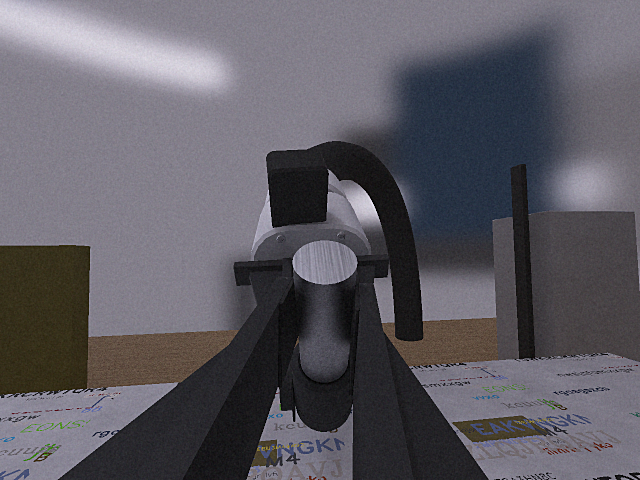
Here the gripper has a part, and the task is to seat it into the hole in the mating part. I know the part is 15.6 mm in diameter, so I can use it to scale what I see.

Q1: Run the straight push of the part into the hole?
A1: Yes. It's lined up and straight, so slide it straight in.
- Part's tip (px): (324, 359)
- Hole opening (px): (324, 359)
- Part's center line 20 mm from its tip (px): (324, 321)
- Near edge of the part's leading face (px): (323, 382)
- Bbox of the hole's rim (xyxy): [300, 338, 348, 383]
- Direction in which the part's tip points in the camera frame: [0.00, 0.78, 0.62]
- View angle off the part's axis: 31 degrees
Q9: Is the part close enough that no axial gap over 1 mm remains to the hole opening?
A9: Yes
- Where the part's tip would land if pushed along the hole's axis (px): (324, 359)
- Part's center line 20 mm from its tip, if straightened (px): (324, 321)
